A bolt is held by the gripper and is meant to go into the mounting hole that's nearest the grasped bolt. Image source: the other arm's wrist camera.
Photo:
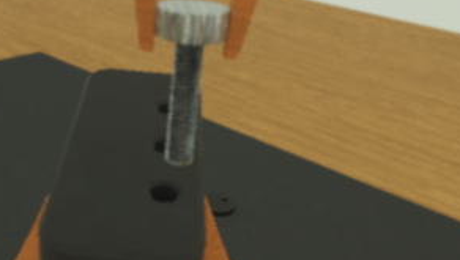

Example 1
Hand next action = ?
Tilt the bolt's rear end 8° toward the viewer, pivoting on its tip. Move the bolt 2.0 mm to the left and 5.3 mm away from the viewer. Then guide it straight in.

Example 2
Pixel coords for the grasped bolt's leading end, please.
(178, 159)

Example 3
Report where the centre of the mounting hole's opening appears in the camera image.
(164, 190)

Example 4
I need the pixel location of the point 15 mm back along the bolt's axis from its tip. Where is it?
(186, 79)

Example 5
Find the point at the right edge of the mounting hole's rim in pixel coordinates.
(179, 192)

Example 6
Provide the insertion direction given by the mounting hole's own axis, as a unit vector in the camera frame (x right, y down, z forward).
[-0.05, 0.83, 0.56]

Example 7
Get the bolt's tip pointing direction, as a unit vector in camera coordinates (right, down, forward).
[-0.04, 0.90, 0.44]

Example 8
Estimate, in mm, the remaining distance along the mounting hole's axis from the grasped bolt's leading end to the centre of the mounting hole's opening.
11.1 mm
